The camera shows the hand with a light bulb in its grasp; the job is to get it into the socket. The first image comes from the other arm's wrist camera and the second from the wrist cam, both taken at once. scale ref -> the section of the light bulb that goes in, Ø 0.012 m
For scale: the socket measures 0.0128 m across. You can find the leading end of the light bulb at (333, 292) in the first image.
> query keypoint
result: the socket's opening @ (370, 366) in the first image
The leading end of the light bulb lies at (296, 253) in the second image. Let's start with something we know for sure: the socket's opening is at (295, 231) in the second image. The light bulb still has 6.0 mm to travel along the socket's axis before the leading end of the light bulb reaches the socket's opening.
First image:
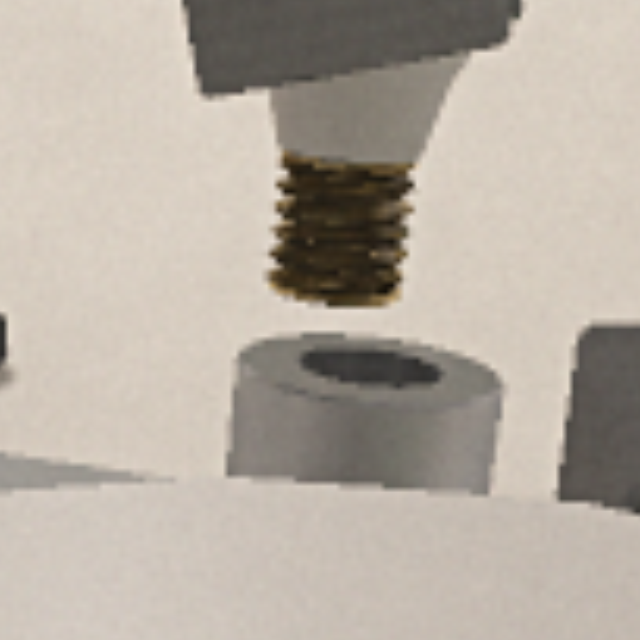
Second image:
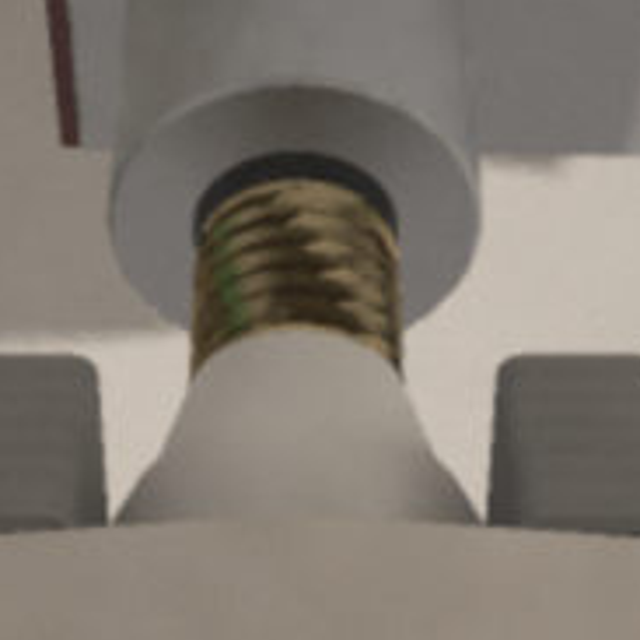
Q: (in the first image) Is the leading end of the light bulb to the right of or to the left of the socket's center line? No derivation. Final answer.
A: Left

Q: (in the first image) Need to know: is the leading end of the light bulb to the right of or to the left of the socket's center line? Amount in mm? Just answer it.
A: 3.8 mm left

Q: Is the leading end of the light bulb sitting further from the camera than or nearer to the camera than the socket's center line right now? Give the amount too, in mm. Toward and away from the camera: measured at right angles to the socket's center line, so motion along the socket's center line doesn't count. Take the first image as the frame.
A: 0.4 mm further
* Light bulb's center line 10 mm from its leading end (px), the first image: (346, 175)
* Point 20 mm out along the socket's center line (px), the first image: (397, 132)
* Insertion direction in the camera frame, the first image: [-0.09, 0.94, 0.32]
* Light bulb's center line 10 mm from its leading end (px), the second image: (296, 382)
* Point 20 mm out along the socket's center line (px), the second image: (295, 484)
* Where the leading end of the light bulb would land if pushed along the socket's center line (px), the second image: (296, 183)
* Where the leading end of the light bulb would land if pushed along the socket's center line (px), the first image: (326, 360)
